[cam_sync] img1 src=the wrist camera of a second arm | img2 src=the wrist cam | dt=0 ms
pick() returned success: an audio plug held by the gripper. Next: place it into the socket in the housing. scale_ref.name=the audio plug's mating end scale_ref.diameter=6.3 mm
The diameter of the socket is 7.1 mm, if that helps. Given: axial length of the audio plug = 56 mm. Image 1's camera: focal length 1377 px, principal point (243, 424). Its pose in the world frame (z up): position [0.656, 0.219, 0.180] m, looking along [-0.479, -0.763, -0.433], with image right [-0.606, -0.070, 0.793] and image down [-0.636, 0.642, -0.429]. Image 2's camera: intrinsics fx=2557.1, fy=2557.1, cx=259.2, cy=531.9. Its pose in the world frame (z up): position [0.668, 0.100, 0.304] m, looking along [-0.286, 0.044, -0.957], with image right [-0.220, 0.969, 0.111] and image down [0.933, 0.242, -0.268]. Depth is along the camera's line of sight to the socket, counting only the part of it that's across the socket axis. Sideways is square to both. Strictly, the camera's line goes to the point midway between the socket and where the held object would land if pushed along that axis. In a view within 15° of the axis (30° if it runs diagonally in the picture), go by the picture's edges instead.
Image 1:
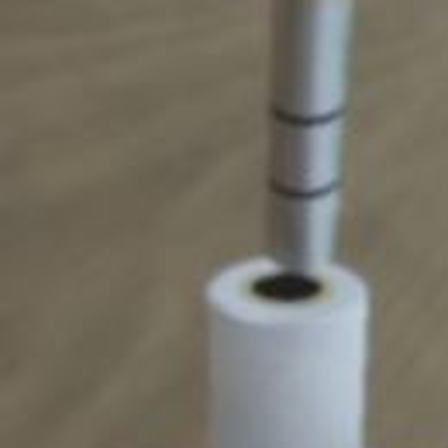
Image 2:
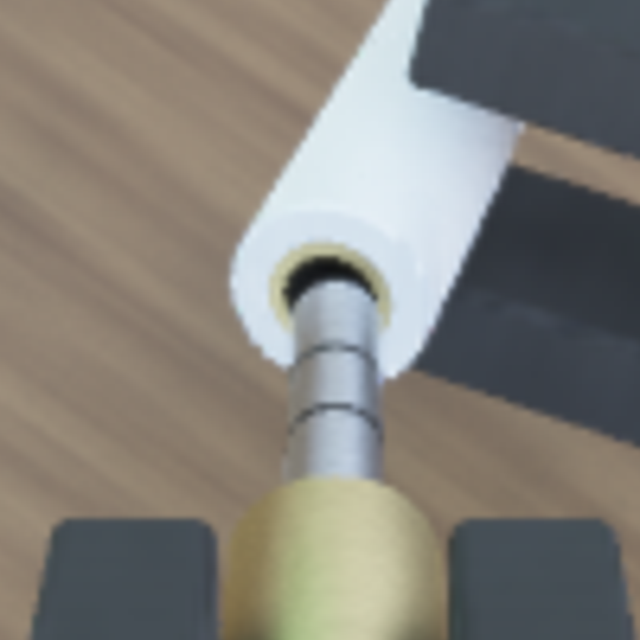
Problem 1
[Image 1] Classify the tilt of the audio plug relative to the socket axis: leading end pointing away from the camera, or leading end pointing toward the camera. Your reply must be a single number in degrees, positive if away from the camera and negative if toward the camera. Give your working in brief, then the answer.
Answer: If it were straight, the audio plug would be seen about 67° from end-on
It's seen about 52° from end-on
Its back end leans 67 - 52 = 15° toward the camera, so its leading end points away from the camera
=> +15
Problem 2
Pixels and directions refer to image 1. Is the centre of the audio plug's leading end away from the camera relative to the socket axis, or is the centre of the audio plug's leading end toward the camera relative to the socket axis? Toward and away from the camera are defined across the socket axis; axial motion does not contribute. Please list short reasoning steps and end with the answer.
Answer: Image 1: leading end at (298, 258), socket at (286, 287)
Image 2: leading end at (335, 314), socket at (329, 298)
Let g be the gap along the axis, d the offset away from image 1's camera, and s the offset to the right in image 1
s ≈ 1.1 mm
In image 1 it looks 2.7 mm out along the axis: 0.91 g + 0.41 d = 2.7
In image 2 it looks 0.9 mm across the axis (right is positive): -0.98 d - 0.22 s = 0.9
Solving: g = 3.5 mm, d = -1.2 mm
=> Toward
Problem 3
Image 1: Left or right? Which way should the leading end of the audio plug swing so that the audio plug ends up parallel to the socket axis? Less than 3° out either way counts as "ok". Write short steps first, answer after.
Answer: Leading end at (298, 258)
20 mm back along its center line: (307, 70)
If it were straight, that would be at (299, 47)
The difference has a component of 7.2 px right
At about 11.64 px/mm, that's 7.2 / 11.64 = 0.6 mm
Its back end leans asin(0.6 / 20) = 2° that way, so its leading end points left
=> ok
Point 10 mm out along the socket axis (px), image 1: (287, 189)
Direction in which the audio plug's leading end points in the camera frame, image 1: [-0.01, 0.71, 0.70]
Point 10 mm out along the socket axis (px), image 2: (293, 366)
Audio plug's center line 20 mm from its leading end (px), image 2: (334, 472)
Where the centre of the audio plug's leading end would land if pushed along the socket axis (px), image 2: (348, 290)
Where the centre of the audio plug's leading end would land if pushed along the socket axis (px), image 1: (298, 292)
